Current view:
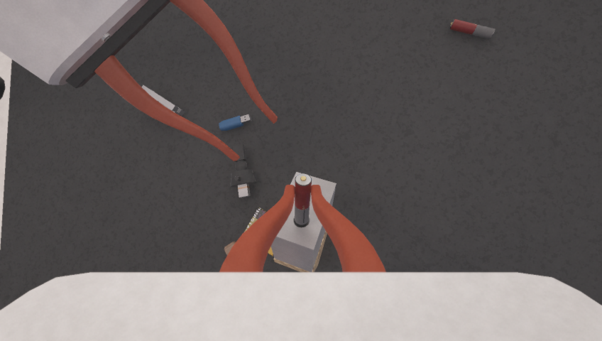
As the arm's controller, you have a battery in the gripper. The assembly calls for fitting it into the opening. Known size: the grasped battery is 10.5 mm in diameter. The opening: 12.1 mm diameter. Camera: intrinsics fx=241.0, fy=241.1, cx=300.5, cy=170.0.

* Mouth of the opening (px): (301, 220)
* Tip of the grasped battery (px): (301, 219)
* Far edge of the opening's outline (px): (301, 213)
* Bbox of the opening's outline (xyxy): [293, 213, 309, 227]
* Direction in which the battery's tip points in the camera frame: [-0.02, 0.70, 0.71]
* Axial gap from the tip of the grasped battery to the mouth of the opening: 5.9 mm
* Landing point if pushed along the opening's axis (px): (301, 222)

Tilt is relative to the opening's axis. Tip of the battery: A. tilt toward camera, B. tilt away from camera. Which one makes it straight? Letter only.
B

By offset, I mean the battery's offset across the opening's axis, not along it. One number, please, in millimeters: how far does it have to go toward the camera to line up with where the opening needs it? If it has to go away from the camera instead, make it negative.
-2.1 mm
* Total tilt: 7 degrees
